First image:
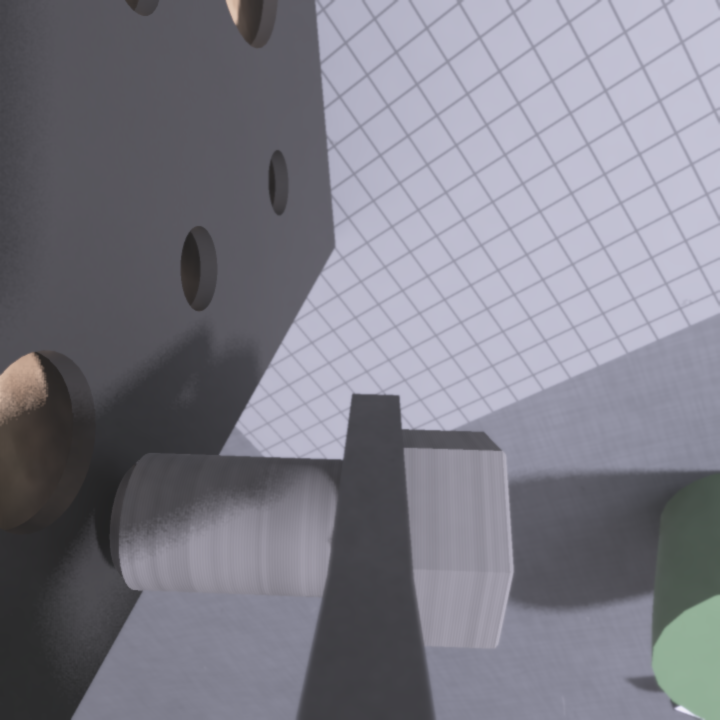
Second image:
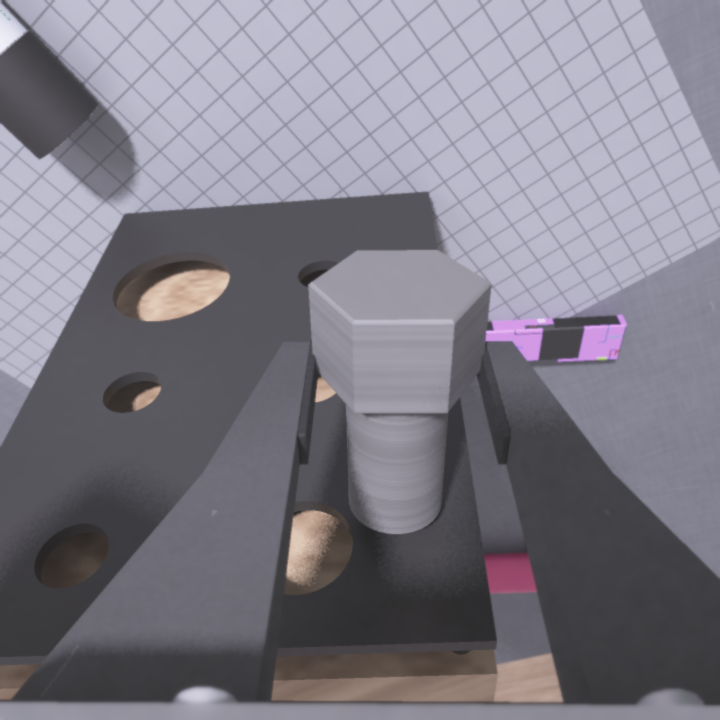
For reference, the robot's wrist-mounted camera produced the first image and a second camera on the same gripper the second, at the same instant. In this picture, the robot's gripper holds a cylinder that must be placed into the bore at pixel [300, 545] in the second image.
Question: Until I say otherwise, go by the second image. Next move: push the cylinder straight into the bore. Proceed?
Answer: No. Tilt the cylinder's rear end 5 degrees to the left and 8 degrees toward the viewer, pivoting on its leading end. Shift the cylinder 20.0 mm to the left and 3.3 mm toward the viewer. Then push it straight in.
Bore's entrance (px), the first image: (42,441)
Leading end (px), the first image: (130,519)
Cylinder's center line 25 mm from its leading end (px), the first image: (309,525)
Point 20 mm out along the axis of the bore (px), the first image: (202,455)
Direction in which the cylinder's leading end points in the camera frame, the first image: [-1.00, -0.03, 0.03]
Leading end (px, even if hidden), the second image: (394,505)
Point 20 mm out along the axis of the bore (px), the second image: (283,483)
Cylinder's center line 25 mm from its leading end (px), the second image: (397,407)
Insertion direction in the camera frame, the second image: [0.08, 0.74, 0.67]
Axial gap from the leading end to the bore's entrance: 2.7 mm
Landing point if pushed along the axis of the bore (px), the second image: (395,513)
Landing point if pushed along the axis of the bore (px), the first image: (113,517)

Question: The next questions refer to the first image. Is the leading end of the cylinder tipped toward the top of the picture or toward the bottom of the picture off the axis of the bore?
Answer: Down
